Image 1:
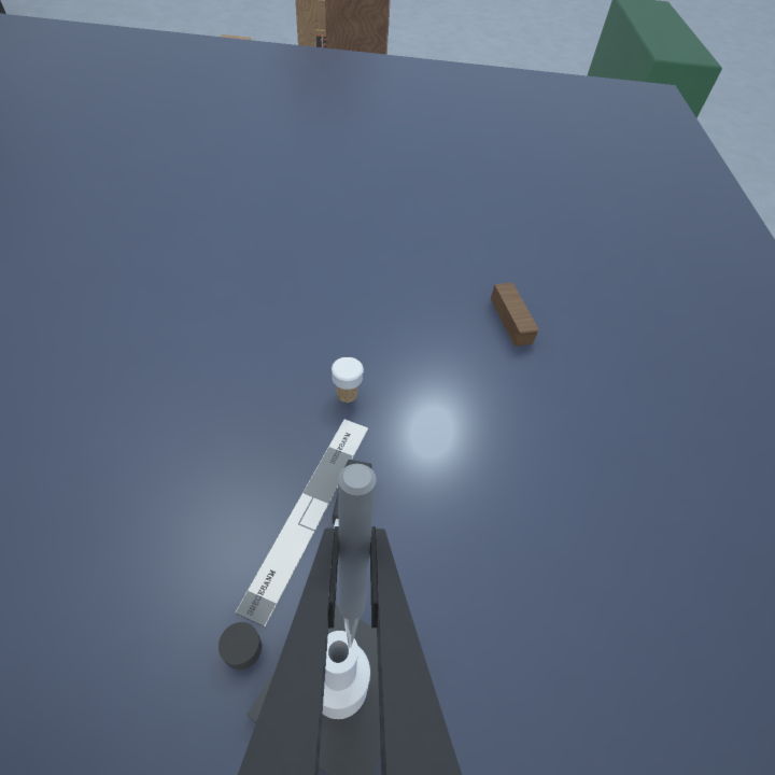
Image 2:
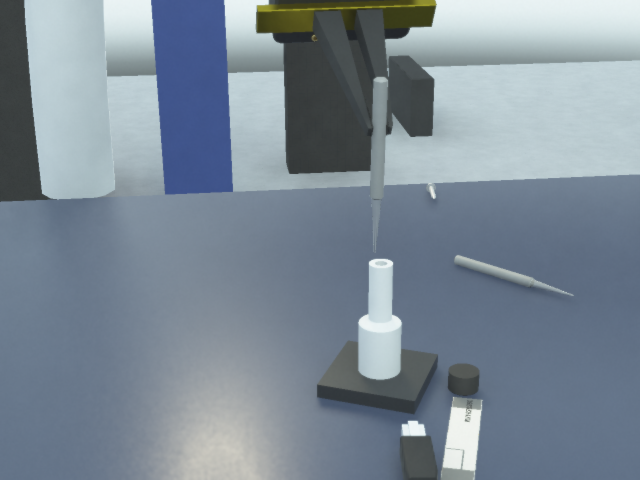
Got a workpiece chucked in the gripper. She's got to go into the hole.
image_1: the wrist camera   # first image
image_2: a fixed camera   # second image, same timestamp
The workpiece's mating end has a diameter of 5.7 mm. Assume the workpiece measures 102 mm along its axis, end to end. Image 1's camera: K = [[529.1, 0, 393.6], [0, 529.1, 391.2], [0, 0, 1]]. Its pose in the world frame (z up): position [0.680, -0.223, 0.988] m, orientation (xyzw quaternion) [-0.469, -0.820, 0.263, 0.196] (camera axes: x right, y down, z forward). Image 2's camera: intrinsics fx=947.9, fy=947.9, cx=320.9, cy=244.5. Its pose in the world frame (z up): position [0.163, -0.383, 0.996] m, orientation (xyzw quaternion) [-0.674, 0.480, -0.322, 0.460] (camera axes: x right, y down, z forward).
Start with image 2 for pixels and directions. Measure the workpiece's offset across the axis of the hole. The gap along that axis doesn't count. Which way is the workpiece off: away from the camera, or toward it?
toward
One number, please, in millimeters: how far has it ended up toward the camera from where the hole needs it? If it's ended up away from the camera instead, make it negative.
+1.1 mm
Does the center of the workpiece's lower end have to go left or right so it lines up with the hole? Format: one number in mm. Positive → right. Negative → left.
3.8
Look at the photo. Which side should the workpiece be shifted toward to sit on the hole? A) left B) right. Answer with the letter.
B
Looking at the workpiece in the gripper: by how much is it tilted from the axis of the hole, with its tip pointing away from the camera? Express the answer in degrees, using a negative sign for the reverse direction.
5
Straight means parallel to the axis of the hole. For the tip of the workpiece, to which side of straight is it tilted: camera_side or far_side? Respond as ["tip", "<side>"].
["tip", "far_side"]
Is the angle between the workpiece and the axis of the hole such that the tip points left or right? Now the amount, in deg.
1° left
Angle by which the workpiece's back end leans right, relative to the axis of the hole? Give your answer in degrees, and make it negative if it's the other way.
1
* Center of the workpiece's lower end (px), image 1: (350, 646)
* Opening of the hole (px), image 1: (338, 651)
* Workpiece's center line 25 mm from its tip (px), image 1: (351, 619)
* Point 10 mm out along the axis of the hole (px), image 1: (338, 644)
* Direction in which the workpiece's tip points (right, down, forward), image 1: [-0.07, 0.68, 0.73]
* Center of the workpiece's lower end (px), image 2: (374, 252)
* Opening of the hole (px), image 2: (381, 263)
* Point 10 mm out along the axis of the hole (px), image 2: (381, 247)
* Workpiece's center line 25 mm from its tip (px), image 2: (375, 212)
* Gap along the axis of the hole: 7.2 mm
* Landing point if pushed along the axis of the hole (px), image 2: (374, 263)
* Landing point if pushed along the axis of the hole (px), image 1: (349, 651)
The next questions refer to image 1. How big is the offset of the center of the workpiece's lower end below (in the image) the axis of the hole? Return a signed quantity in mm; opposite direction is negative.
-0.2
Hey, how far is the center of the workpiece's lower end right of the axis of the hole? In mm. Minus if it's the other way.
3.9
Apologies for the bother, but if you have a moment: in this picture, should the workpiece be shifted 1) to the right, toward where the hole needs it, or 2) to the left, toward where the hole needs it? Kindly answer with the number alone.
2
